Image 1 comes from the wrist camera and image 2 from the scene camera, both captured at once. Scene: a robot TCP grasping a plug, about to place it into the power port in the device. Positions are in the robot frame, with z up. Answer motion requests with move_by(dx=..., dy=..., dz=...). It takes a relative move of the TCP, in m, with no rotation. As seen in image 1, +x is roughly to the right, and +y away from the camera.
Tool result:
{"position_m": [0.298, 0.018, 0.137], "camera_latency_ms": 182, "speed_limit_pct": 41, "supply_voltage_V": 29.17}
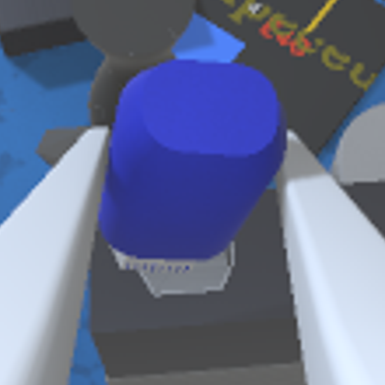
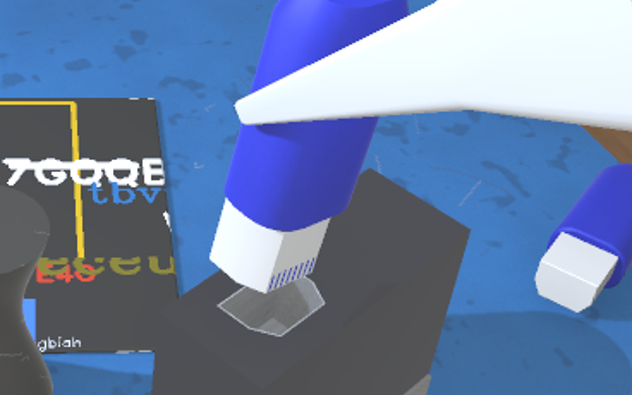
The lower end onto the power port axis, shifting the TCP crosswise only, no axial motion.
move_by(dx=0.005, dy=0.000, dz=0.000)
